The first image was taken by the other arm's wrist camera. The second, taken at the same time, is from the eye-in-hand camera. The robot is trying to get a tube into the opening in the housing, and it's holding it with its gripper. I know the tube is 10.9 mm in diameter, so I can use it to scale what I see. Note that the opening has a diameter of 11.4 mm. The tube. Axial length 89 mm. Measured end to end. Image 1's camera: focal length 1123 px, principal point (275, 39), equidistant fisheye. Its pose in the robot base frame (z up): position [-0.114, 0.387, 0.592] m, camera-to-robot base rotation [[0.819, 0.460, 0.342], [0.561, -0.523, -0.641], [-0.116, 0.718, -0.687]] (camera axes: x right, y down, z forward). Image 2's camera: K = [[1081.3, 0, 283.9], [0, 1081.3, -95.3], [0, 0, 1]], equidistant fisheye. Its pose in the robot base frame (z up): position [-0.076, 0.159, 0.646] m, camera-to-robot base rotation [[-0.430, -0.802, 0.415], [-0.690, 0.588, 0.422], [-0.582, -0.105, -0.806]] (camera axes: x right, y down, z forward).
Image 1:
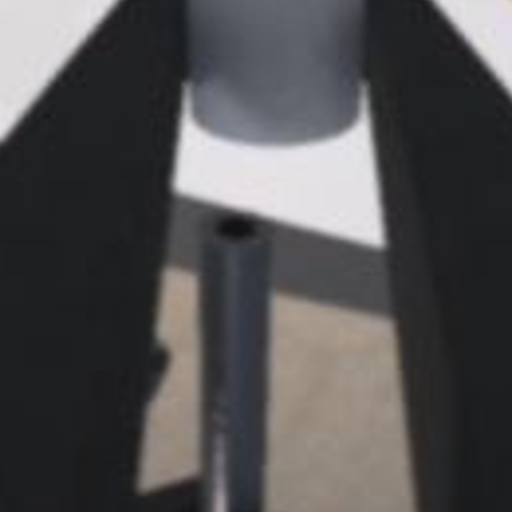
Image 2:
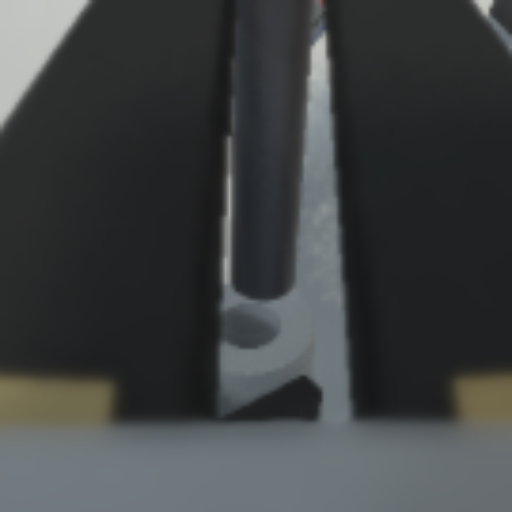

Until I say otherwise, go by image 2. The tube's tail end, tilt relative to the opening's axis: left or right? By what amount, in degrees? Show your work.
Tip at (262, 277)
50 mm back along its center line: (274, 21)
If it were straight, that would be at (255, 22)
The difference has a component of 18.6 px right
At about 7.2 px/mm, that's 18.6 / 7.2 = 2.6 mm
Its tail end leans asin(2.6 / 50) = 3° that way, so its tip points left
Answer: 3° right
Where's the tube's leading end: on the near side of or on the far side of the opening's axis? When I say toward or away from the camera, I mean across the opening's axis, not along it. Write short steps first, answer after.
Image 2: tip at (262, 277), opening at (249, 325)
Image 1: tip at (235, 228), opening at (275, 111)
Let g be the gap along the axis, d the offset away from image 2's camera, and s the offset to the right in image 2
s ≈ 2.6 mm
In image 2 it looks 7.9 mm out along the axis: 0.67 g + 0.74 d - 0.01 s = 7.9
In image 1 it looks 16.6 mm out along the axis: 0.92 g - 0.25 d - 0.3 s = 16.6
Solving: g = 17.5 mm, d = -5.1 mm
Answer: Near side
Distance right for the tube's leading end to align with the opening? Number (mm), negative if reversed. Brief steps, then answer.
Tip at (262, 277), opening at (249, 325)
Gap along the axis ≈ 17.5 mm
Pushed straight in, it lands at (264, 346)
Its miss has a component of 14.5 px right
Scale that way ≈ 5.66 px/mm
Offset = 14.5 / 5.66 = 2.6 mm
Answer: -2.6
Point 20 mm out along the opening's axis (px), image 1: (275, 239)
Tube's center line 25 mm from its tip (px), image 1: (234, 366)
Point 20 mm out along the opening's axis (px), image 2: (245, 246)
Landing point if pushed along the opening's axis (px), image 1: (234, 114)
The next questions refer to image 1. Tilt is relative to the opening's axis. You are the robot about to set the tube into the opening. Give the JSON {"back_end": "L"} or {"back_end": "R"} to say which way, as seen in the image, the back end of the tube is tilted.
{"back_end": "L"}
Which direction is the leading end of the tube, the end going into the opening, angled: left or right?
right
